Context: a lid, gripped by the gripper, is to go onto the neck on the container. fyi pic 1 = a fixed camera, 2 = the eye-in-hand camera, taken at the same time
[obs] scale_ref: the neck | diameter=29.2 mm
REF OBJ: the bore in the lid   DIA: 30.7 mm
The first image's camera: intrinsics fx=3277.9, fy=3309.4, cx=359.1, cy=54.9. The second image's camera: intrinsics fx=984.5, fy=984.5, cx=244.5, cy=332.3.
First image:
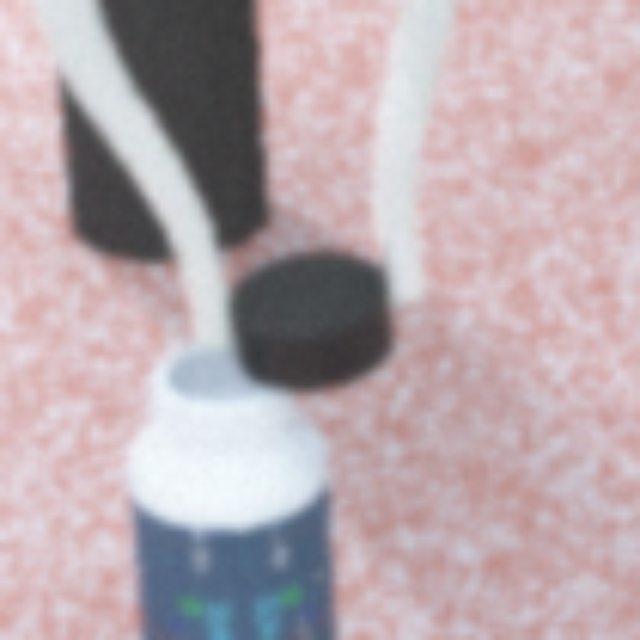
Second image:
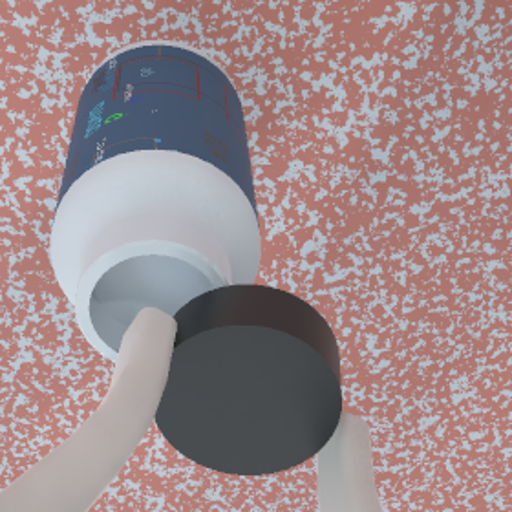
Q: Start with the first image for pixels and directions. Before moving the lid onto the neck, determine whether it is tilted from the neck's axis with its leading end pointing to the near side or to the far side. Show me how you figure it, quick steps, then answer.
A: If it were straight, the lid would be seen about 61° from end-on
It's seen about 58° from end-on
Its back end leans 61 - 58 = 3° to the near side, so its leading end points to the far side
Final answer: far side

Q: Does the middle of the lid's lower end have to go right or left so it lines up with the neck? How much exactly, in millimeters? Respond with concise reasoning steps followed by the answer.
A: Leading end at [316, 348], neck at [223, 373]
Gap along the axis ≈ 2.5 mm
Pushed straight on, it lands at [316, 359]
Its miss has a component of 94.5 px right
Scale that way ≈ 4.8 px/mm
Offset = 94.5 / 4.8 = 19.7 mm
Final answer: 19.7 mm left

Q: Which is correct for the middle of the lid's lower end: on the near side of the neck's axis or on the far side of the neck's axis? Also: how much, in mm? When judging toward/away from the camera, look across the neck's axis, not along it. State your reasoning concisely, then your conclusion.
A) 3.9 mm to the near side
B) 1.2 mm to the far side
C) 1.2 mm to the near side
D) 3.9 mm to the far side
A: The first image: leading end at [316, 348], neck at [223, 373]
The second image: leading end at [249, 360], neck at [154, 310]
Let g be the gap along the axis, d the offset away from the first image's camera, and s the offset to the right in the first image
s ≈ 19.7 mm
In the first image it looks 3.9 mm out along the axis: 0.87 g + 0.49 d - 0.01 s = 3.9
In the second image it looks 8.7 mm out along the axis: 0.56 g - 0.66 d + 0.5 s = 8.7
Solving: g = 2.5 mm, d = 3.9 mm
Final answer: D

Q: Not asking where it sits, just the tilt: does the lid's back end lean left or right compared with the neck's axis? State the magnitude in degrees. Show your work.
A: Leading end at [316, 348]
10 mm back along its center line: [310, 307]
If it were straight, that would be at [314, 305]
The difference has a component of 4.2 px left
At about 4.82 px/mm, that's 4.2 / 4.82 = 0.9 mm
Its back end leans asin(0.9 / 10) = 5° that way, so its leading end points right
Final answer: 5° left

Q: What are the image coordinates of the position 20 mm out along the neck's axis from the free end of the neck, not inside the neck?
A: [217, 287]

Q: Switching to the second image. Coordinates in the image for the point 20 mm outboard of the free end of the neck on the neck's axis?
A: [152, 377]

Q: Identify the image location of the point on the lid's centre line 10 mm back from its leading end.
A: [246, 392]

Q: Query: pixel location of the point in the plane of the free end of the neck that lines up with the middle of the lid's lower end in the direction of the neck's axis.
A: [248, 352]

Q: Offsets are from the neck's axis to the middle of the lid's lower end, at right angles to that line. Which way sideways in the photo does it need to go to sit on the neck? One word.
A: left

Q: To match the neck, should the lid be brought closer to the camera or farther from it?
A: Closer

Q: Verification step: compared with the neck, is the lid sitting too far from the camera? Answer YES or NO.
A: YES
